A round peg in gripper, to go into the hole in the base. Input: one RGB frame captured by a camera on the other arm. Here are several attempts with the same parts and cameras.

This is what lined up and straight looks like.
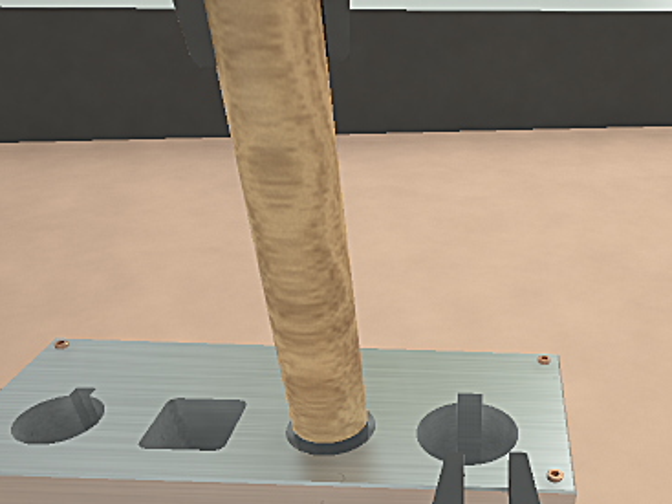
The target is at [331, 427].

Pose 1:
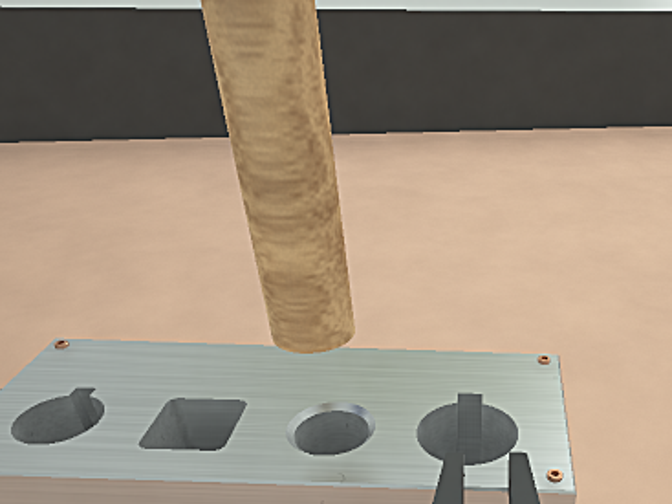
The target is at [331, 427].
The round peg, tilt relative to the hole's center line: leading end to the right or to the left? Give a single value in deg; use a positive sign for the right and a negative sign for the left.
0

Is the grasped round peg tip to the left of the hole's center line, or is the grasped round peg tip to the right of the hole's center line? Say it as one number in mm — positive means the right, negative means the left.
-0.5
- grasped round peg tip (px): [314, 333]

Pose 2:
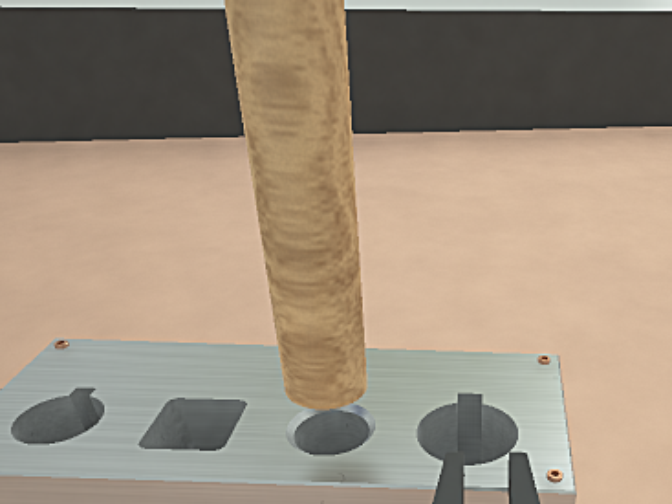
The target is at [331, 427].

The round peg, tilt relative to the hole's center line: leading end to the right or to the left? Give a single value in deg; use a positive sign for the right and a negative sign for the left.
-2

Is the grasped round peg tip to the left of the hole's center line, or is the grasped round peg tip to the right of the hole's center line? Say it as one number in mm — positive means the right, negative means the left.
0.5
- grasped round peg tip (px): [326, 386]

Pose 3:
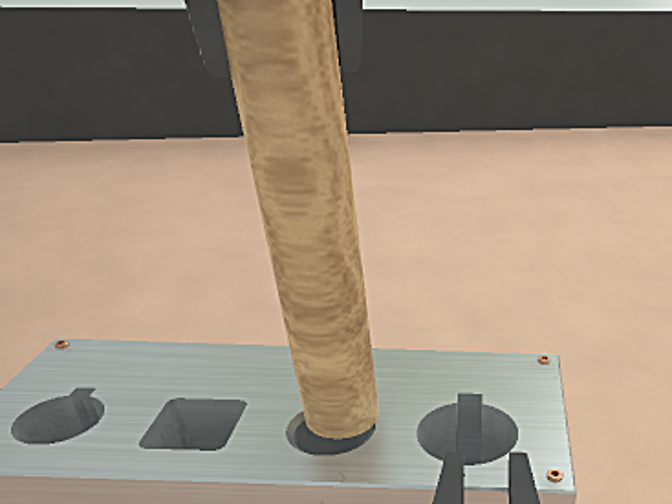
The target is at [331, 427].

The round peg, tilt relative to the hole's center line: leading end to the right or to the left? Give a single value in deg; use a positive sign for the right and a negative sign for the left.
1

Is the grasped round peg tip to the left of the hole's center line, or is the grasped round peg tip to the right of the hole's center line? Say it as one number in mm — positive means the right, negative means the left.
3.7
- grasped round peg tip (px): [342, 414]

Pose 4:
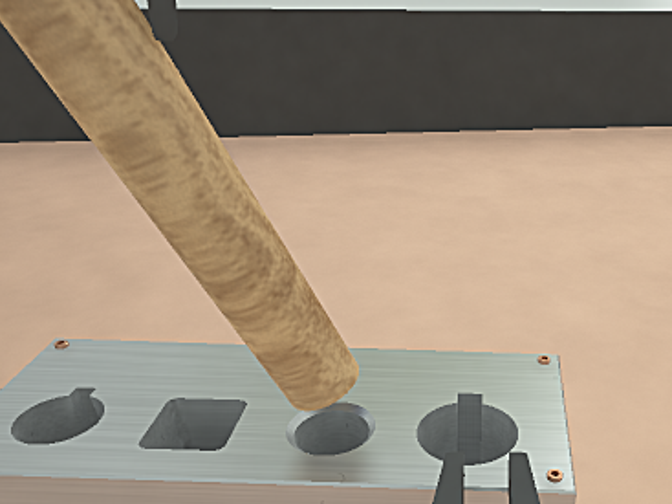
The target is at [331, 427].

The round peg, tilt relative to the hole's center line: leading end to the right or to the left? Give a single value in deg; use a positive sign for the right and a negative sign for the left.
21

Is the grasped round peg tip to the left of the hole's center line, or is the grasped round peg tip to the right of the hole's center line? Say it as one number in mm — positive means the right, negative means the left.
0.0
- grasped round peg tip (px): [324, 382]

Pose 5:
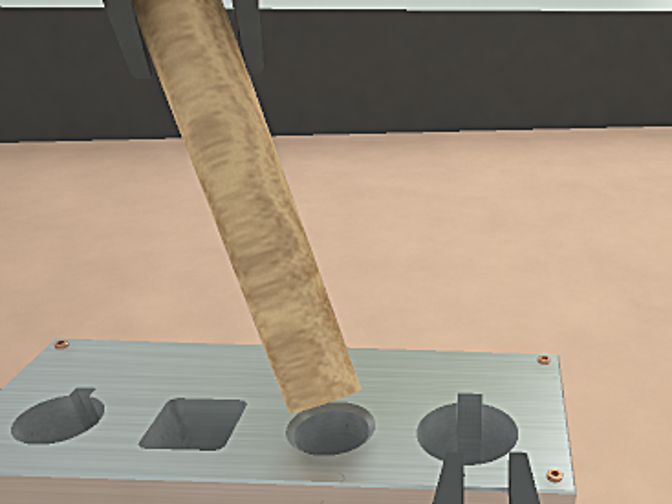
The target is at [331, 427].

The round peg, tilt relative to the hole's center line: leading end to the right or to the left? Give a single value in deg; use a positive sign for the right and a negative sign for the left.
11

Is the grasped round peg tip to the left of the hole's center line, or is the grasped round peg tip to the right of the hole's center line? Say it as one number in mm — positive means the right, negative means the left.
-0.3
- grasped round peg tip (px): [325, 400]

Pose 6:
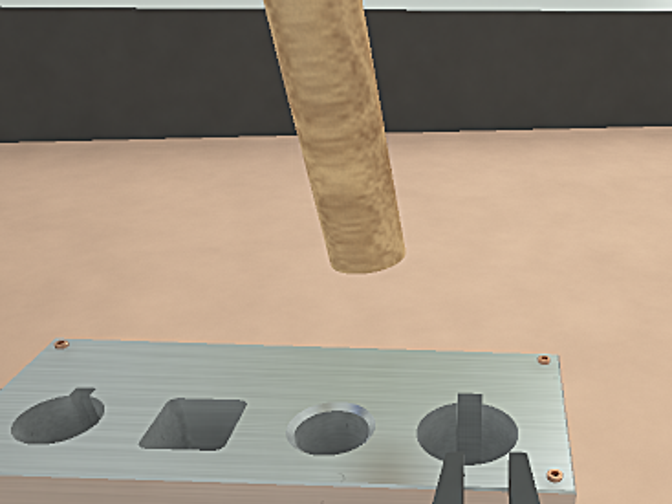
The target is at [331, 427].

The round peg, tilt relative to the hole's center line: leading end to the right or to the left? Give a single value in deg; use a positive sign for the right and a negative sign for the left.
6

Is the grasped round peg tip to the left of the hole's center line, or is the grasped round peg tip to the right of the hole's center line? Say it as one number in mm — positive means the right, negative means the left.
16.2
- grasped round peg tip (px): [368, 257]

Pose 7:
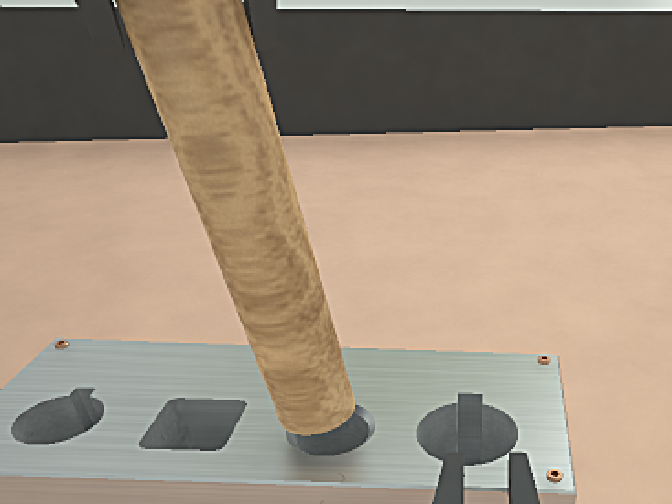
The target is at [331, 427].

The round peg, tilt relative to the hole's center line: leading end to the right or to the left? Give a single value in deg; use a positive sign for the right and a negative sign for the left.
7

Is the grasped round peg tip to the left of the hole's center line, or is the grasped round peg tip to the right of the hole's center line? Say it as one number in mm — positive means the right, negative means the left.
-2.8
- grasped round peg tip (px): [317, 410]
